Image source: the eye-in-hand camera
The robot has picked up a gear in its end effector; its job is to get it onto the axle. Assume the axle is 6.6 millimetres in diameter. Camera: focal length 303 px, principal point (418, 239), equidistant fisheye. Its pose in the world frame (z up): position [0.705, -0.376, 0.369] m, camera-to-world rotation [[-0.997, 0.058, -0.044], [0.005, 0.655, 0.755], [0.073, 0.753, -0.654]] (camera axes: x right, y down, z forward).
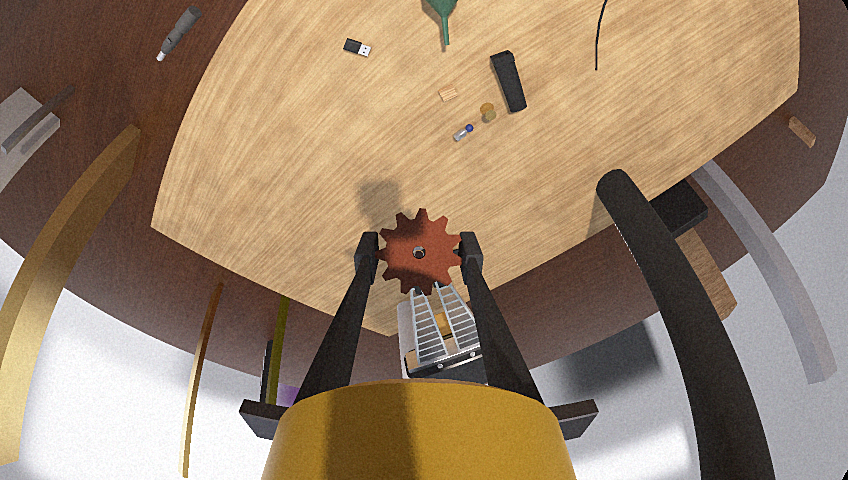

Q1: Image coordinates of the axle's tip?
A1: (419, 254)

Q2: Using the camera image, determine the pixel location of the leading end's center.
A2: (419, 251)

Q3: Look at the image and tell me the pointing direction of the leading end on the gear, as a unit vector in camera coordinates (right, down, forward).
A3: [0.00, 0.03, 1.00]

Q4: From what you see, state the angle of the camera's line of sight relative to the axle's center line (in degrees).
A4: 3°

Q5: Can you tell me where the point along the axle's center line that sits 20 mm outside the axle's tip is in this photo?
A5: (420, 255)

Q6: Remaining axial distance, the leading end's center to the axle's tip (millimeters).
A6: Can't tell exactly from nearly end-on: probably 10 to 32 mm. A look from the side would settle it.

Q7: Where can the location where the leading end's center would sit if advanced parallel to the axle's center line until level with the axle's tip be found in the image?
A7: (418, 251)

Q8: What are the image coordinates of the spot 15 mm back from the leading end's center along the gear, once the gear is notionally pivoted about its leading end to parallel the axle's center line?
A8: (420, 252)

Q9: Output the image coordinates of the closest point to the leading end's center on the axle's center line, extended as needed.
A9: (419, 255)

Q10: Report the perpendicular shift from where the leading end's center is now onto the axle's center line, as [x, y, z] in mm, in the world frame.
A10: [-0.4, 1.3, 1.6]

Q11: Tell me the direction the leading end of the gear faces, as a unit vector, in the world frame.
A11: [-0.04, 0.77, -0.63]

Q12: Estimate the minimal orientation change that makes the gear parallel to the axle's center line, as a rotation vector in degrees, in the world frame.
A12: [0, -1, -2]

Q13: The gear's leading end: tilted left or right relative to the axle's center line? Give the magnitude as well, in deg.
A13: right, 2°

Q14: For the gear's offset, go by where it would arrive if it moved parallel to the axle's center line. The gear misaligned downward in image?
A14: No

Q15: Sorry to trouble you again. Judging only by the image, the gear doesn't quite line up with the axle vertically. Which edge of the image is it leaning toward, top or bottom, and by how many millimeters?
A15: Top, 2.0 mm

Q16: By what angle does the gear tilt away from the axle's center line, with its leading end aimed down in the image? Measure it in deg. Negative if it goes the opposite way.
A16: 0
